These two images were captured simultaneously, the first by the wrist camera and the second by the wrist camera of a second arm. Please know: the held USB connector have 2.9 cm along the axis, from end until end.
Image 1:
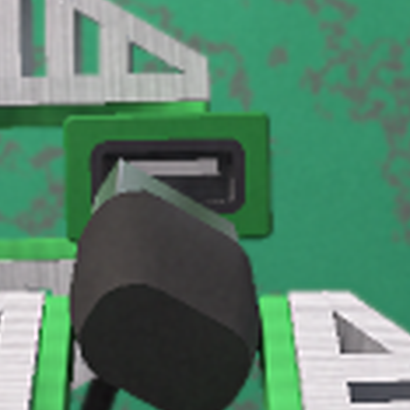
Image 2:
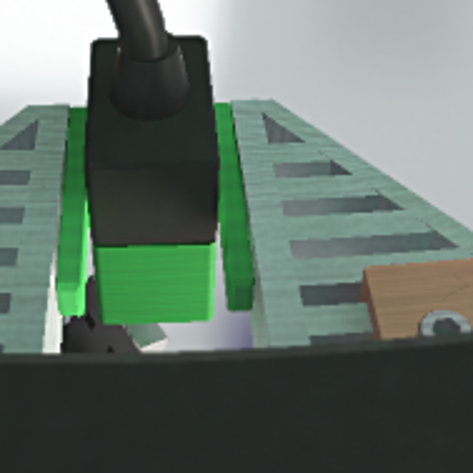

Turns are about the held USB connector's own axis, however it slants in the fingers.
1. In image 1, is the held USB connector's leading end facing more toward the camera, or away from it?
away
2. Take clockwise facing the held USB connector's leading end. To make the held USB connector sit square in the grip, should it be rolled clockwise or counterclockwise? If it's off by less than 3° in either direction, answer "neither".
clockwise
